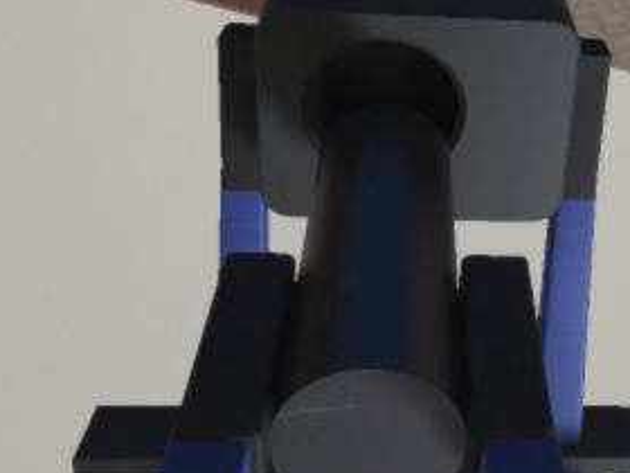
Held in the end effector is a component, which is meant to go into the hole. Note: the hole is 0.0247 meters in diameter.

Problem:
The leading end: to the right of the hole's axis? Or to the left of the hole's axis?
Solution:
right
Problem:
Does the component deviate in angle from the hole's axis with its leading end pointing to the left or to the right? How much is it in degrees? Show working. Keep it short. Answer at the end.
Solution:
Leading end at (385, 162)
50 mm back along its center line: (371, 391)
If it were straight, that would be at (370, 391)
The difference has a component of 1.0 px to the right
At about 8.84 px/mm, that's 1.0 / 8.84 = 0.1 mm
Its tail end leans asin(0.1 / 50) = 0° that way
Final answer: 0 deg
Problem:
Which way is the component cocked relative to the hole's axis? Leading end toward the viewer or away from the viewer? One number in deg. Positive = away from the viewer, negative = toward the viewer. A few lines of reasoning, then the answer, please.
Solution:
If it were straight, the component would be seen about 31° from end-on
It's seen about 31° from end-on
Its tail end leans 31 - 31 = 0°
Final answer: 0
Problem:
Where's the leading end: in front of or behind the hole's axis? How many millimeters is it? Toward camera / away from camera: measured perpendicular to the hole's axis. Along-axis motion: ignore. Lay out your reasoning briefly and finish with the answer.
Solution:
Leading end at (385, 162), hole at (384, 112)
Gap along the axis ≈ 7.4 mm
Pushed straight in, it lands at (386, 139)
Its miss has a component of 27.3 px away from the viewer
Scale that way ≈ 5.28 px/mm
Offset = 27.3 / 5.28 = 5.2 mm
Final answer: 5.2 mm behind
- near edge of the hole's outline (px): (388, 44)
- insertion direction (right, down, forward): [-0.08, -0.43, 0.90]
